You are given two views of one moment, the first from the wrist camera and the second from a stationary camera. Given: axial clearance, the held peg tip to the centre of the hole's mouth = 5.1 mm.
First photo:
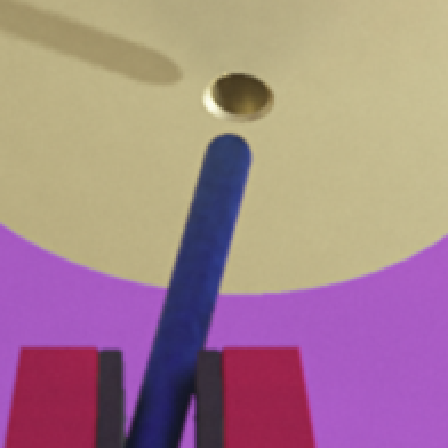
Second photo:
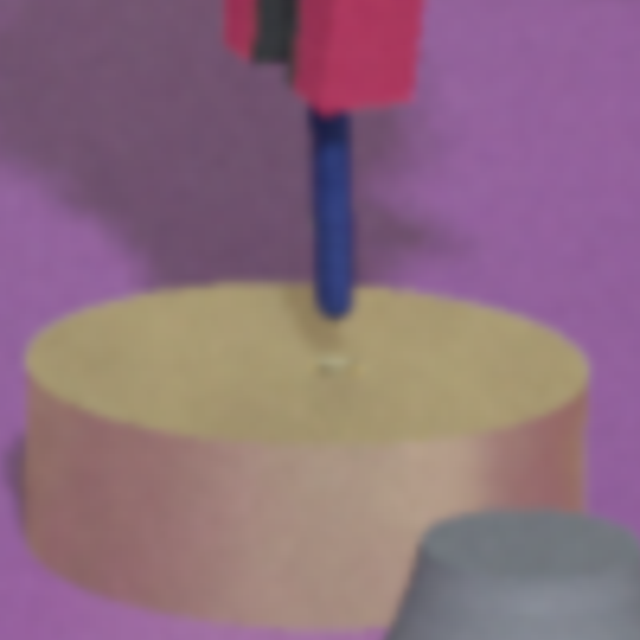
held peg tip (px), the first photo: (232, 139)
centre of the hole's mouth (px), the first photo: (239, 98)
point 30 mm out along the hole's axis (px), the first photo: (211, 353)
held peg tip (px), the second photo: (336, 321)
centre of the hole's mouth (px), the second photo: (338, 366)
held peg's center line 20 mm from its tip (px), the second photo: (330, 142)
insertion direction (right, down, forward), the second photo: [-0.02, 0.99, 0.11]
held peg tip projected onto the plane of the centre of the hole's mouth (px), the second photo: (335, 365)
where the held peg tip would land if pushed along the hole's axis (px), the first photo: (237, 100)
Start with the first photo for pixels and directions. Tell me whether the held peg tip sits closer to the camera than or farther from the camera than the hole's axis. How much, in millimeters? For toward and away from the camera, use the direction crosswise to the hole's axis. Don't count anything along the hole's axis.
farther, 0.3 mm
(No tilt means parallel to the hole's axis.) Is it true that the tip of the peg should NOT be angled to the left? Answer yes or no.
no
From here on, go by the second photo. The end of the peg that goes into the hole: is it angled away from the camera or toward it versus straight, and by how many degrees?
Toward the camera, 6°
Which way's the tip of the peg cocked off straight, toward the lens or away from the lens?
Toward
